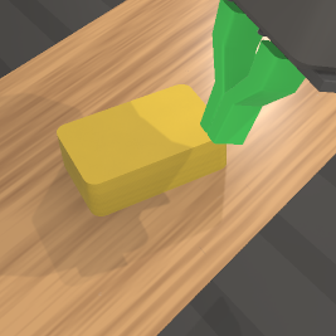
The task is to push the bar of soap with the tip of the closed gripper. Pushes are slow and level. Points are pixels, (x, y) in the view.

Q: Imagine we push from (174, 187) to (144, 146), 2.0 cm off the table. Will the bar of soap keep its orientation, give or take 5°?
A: Yes.
